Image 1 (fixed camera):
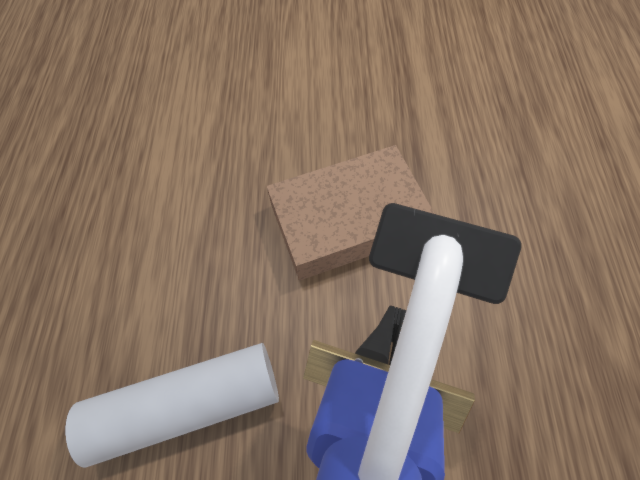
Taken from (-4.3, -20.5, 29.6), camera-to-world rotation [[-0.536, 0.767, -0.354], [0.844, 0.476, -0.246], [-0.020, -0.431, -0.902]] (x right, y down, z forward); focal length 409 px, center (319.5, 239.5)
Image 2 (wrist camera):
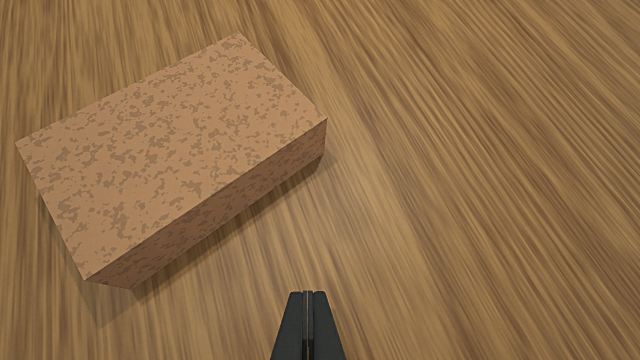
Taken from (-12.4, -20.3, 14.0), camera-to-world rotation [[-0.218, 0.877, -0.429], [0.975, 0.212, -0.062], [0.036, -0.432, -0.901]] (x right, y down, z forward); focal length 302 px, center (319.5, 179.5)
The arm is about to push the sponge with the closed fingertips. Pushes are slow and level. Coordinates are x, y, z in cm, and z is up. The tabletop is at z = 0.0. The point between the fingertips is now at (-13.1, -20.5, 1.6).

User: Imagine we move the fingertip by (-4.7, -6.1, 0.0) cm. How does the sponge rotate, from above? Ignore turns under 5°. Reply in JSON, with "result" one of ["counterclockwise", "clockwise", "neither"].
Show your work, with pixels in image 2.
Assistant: The push goes from (307, 305) to (203, 167).
In image 2, it goes mostly up.
The center of mass is at (190, 148).
The push's line passes through the center of mass.
Pushing up, through the center of mass, slides it with almost no turn.
Answer: {"result": "neither"}
